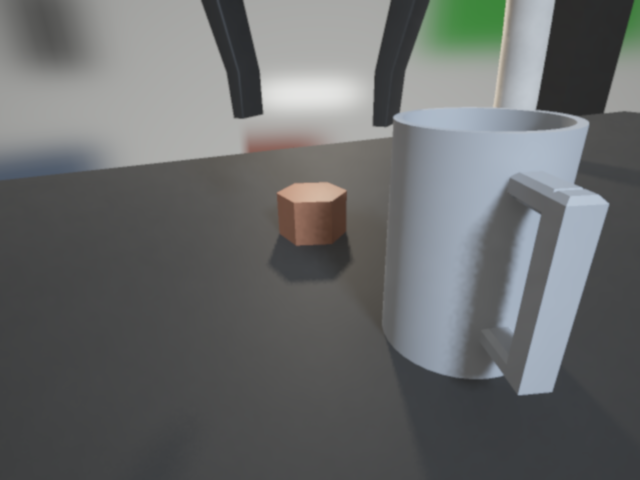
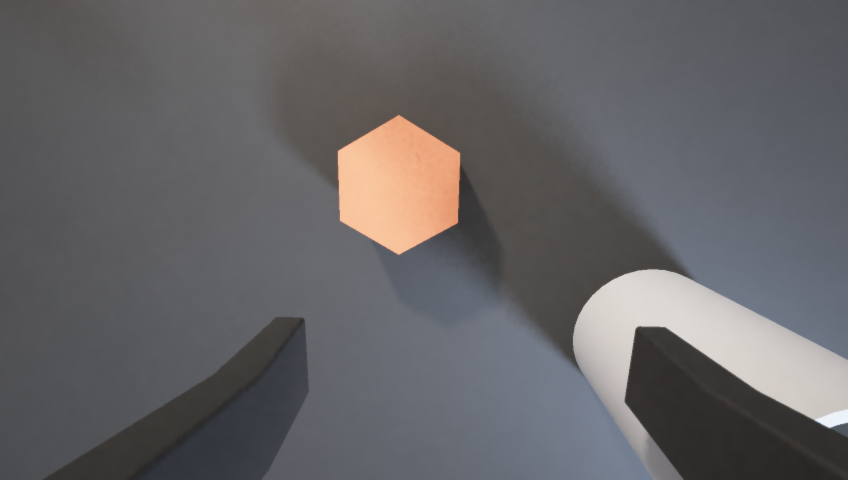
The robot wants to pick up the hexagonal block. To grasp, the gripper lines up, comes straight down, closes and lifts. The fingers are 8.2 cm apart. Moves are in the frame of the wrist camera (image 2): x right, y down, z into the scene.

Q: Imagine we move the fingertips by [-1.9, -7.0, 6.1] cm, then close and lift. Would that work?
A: Yes.

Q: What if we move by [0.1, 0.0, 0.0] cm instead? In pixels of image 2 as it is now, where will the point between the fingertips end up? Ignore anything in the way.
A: [472, 361]

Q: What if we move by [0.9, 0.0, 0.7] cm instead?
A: [498, 353]

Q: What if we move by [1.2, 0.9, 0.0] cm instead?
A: [513, 396]

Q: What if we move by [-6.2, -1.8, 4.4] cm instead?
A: [285, 276]

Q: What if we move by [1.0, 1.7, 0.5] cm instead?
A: [501, 417]

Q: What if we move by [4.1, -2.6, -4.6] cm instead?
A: [798, 272]

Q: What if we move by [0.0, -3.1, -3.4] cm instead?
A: [489, 239]
